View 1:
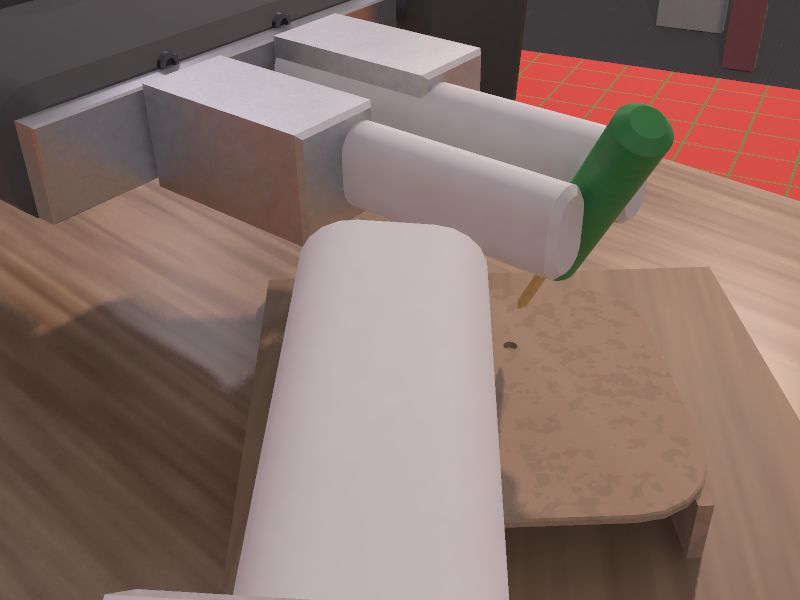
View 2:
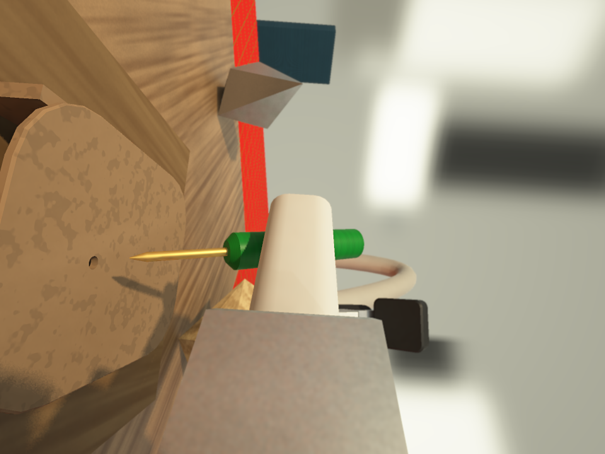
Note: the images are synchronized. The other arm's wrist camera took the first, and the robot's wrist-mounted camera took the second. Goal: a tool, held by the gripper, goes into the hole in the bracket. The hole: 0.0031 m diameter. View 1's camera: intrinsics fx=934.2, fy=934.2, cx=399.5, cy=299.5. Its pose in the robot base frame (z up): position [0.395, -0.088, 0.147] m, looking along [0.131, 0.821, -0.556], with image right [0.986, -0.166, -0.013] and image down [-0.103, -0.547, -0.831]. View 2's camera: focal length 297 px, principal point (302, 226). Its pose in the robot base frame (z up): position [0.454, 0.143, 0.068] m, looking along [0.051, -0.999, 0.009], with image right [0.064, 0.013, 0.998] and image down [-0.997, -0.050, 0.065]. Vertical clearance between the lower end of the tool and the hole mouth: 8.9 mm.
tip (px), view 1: (518, 308)
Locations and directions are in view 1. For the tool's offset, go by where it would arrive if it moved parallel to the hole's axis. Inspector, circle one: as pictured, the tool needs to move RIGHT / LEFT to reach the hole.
Left
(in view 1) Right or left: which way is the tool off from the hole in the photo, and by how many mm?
Right, 1 mm
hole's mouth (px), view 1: (510, 345)
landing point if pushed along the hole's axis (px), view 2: (89, 255)
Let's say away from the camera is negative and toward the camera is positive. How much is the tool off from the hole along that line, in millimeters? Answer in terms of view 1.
-2 mm
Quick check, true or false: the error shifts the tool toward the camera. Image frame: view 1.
False
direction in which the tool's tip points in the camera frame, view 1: [-0.18, 0.42, 0.89]
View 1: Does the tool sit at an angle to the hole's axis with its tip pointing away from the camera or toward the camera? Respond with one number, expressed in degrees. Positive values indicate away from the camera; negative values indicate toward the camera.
29
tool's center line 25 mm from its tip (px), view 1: (554, 256)
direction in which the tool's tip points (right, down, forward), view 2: [-0.84, 0.02, -0.54]
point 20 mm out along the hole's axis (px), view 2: (180, 268)
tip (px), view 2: (129, 258)
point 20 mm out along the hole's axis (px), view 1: (515, 270)
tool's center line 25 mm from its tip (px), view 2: (236, 251)
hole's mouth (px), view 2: (93, 262)
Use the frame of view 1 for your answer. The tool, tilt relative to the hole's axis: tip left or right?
left
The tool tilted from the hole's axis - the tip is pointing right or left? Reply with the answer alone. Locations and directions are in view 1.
left
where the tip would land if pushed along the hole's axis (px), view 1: (515, 341)
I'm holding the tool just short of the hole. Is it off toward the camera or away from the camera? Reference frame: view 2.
It's off toward the camera.
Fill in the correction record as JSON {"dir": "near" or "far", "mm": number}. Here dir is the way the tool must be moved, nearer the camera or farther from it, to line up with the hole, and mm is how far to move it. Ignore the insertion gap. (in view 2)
{"dir": "far", "mm": 2}
